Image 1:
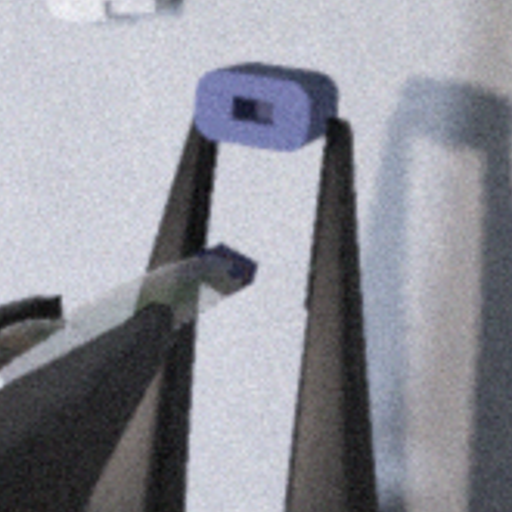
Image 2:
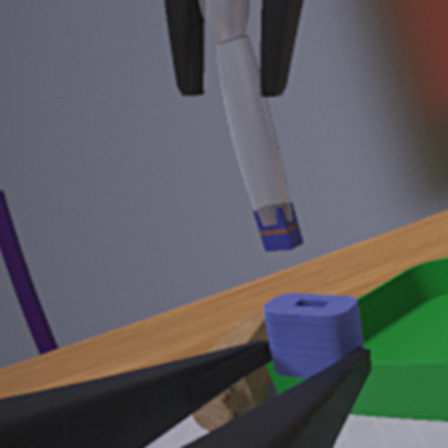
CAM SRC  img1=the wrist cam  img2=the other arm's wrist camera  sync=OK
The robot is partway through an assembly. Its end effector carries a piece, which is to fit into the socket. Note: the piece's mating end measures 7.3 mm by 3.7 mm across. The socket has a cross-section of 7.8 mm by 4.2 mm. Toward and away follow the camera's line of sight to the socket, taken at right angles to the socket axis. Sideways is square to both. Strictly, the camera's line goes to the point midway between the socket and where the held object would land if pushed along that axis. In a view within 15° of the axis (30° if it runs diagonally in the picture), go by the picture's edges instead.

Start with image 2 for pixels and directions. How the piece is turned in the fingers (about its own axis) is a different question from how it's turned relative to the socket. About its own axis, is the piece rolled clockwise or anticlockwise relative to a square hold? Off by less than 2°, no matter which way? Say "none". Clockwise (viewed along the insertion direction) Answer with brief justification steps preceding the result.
Across its leading end, its midline runs from [278, 251] to [290, 244]
Square in the fingers, that would run from [281, 250] to [287, 244]
So it's rolled about 23° clockwise
=> Clockwise

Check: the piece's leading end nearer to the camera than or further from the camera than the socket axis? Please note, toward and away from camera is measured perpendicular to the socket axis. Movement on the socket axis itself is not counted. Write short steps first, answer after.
Image 2: leading end at [284, 247], socket at [311, 303]
Image 1: leading end at [238, 262], socket at [252, 110]
Let g be the gap along the axis, d the offset away from image 2's camera, and s the offset to the right in image 2
s ≈ -4.0 mm
In image 2 it looks 10.9 mm out along the axis: 0.94 g + 0.33 d = 10.9
In image 1 it looks 21.7 mm across the axis (down is positive): -1.0 d - 0.05 s = 21.7
Solving: g = 19.1 mm, d = -21.5 mm
=> Nearer

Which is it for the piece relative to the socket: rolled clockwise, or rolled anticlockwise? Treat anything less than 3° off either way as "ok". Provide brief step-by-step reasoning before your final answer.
Across its leading end, its midline runs from [278, 251] to [290, 244]
Matched to the socket, that would run from [280, 250] to [288, 244]
So it's rolled about 15° clockwise
=> Clockwise

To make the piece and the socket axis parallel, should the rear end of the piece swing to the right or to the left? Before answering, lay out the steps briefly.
Leading end at [284, 247]
30 mm back along its center line: [243, 90]
If it were straight, that would be at [269, 86]
The difference has a component of 26.5 px to the left
At about 5.33 px/mm, that's 26.5 / 5.33 = 5.0 mm
Its rear end leans asin(5.0 / 30) = 10° that way, so its leading end points to the right
=> Right

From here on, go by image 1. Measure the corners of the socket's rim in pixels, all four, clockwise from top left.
[232, 95], [274, 102], [272, 126], [230, 119]

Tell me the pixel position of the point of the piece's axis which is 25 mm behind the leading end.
[143, 308]

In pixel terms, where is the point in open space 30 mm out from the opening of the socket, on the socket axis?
[176, 136]

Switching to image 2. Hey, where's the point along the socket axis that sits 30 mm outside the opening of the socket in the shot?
[295, 172]

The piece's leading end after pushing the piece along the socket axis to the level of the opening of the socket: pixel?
[298, 341]

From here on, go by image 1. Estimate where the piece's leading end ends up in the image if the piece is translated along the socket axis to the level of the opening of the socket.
[280, 234]

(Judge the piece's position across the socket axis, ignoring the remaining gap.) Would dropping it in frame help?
No
